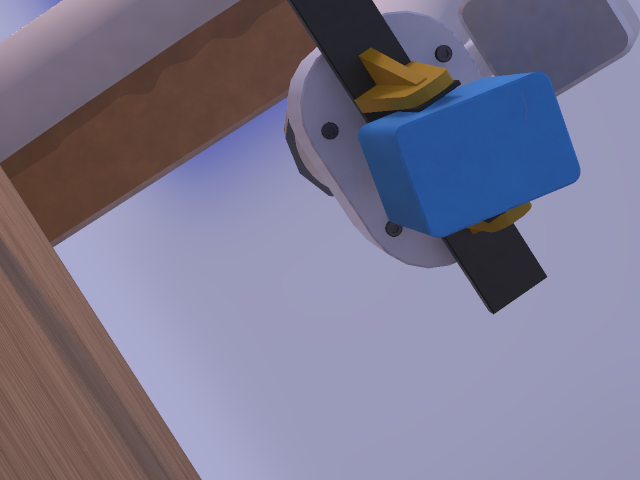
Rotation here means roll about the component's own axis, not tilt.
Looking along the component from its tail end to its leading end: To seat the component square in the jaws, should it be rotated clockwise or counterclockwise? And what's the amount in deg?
clockwise, 13°
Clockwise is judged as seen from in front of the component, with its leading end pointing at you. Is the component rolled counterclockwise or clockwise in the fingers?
clockwise
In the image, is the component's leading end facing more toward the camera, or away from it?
toward
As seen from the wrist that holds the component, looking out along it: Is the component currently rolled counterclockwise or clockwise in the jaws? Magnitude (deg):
counterclockwise, 13°
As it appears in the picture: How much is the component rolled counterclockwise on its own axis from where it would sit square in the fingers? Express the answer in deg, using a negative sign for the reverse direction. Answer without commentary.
-13
